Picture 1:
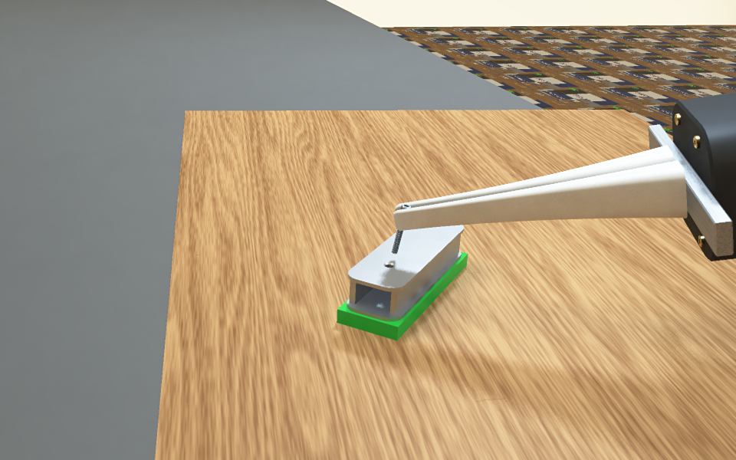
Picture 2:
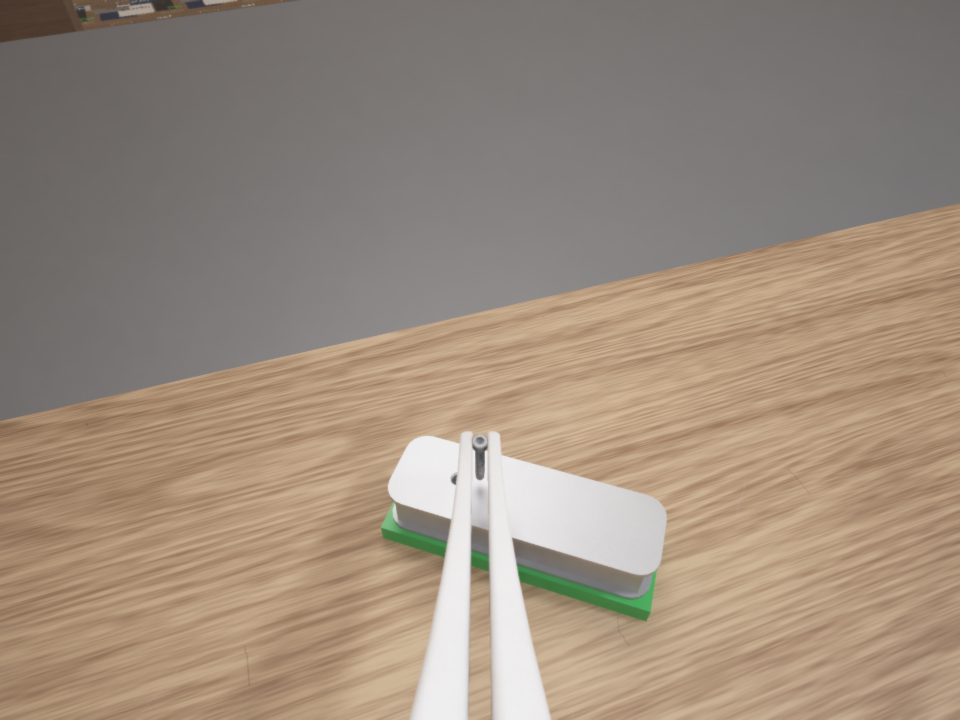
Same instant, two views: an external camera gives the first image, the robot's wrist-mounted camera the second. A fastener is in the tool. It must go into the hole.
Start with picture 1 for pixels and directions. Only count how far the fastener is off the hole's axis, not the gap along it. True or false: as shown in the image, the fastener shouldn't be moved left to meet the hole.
False
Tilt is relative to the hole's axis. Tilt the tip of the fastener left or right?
Right
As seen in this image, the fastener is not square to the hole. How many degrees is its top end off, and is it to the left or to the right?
10 degrees, to the right
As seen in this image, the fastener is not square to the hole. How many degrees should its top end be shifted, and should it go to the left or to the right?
10 degrees, to the left
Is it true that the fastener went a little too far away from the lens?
Yes
